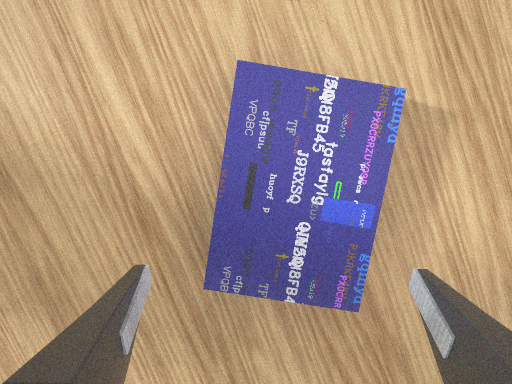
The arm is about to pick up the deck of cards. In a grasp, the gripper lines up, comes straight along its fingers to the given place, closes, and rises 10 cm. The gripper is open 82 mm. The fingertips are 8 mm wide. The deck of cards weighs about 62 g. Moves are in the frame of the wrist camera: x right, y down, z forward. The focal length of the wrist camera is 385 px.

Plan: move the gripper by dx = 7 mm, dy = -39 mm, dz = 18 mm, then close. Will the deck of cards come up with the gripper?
Yes

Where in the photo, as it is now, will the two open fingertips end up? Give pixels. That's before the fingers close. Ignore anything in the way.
[182, 156] and [409, 160]

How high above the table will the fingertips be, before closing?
11 mm

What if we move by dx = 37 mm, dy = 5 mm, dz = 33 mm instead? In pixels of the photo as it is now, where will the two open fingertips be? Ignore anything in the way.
[266, 269] and [470, 273]

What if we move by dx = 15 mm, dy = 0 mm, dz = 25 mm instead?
[208, 260] and [424, 263]

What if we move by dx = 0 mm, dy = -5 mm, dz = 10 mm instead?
[158, 253] and [398, 256]

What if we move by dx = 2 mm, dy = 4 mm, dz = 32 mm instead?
[178, 266] and [384, 269]
